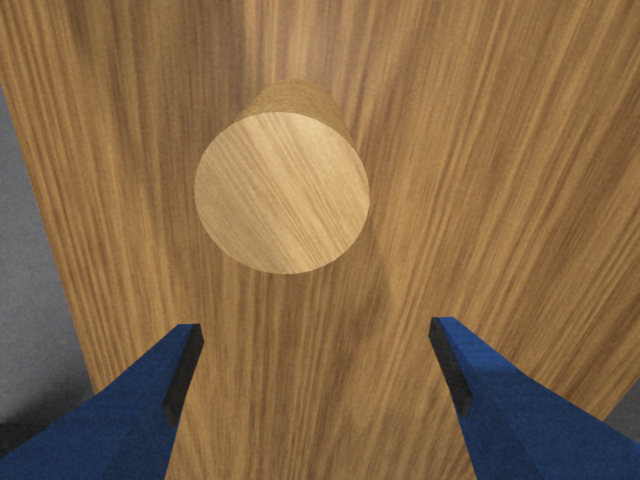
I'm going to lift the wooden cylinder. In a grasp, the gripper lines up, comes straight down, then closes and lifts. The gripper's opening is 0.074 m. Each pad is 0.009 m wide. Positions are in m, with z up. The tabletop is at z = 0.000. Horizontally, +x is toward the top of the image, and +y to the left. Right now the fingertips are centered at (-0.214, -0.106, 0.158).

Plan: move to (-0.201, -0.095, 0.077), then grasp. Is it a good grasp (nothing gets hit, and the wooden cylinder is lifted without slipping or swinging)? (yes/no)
yes

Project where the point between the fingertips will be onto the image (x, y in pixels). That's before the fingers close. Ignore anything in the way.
(292, 196)

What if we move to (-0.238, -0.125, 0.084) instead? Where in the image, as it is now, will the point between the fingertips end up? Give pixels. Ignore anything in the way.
(348, 263)

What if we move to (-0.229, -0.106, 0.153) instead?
(316, 350)

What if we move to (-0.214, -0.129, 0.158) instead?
(386, 327)

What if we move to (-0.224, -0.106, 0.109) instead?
(314, 269)

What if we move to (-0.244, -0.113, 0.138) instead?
(332, 349)

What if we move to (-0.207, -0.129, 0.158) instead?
(388, 311)

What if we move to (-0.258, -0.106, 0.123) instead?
(315, 346)

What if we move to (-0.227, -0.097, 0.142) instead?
(293, 326)
